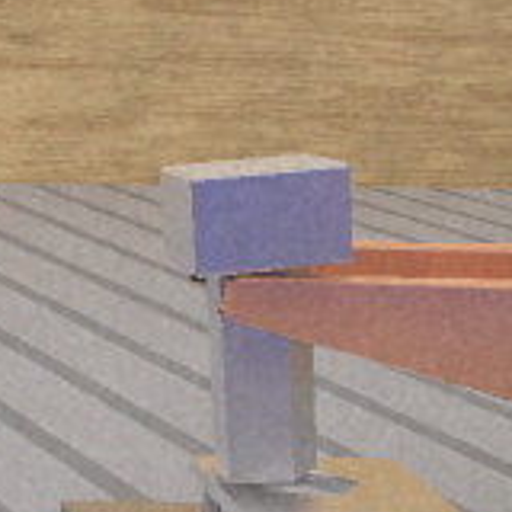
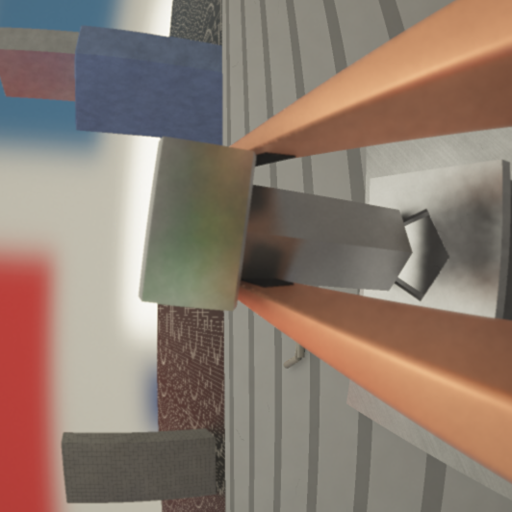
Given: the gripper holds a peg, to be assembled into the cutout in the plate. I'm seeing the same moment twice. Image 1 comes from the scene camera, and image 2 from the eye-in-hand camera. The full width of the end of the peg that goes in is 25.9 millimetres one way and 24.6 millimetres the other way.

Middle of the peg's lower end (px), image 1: (264, 472)
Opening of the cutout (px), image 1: (304, 482)
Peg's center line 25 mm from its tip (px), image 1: (260, 374)
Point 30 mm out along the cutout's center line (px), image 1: (317, 365)
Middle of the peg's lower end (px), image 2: (387, 249)
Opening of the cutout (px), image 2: (413, 254)
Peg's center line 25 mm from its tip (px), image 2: (319, 240)
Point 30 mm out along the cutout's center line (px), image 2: (335, 251)
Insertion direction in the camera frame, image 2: [0.94, 0.06, 0.32]
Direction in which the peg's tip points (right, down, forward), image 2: [0.97, 0.13, 0.20]
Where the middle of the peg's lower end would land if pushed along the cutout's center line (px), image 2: (392, 249)
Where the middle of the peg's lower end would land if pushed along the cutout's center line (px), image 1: (264, 480)

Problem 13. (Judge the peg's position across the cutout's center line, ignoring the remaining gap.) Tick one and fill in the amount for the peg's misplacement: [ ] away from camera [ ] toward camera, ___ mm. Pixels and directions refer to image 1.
Toward camera, 2.2 mm

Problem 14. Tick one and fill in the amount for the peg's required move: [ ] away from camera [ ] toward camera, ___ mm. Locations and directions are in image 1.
Away from camera, 2.2 mm

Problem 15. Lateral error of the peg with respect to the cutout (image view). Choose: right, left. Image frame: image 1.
Left

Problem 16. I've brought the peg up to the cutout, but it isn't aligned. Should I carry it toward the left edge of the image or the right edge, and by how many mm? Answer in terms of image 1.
The right edge, 10.1 mm

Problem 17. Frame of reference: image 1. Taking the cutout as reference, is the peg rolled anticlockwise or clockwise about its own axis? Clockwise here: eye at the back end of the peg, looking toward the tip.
Clockwise

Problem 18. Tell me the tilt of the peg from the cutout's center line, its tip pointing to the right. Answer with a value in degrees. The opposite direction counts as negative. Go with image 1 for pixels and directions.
8

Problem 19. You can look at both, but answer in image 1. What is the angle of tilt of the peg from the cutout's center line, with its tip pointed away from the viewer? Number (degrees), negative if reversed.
-2
